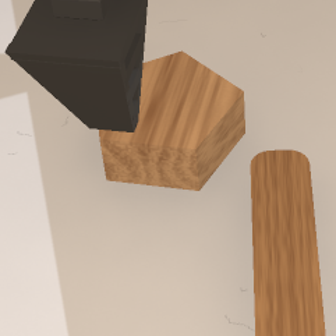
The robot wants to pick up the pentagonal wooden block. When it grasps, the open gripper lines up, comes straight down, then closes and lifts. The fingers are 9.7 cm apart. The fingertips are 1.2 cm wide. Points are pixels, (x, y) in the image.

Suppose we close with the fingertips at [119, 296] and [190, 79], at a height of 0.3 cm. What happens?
It's held firmly, and lifts cleanly.
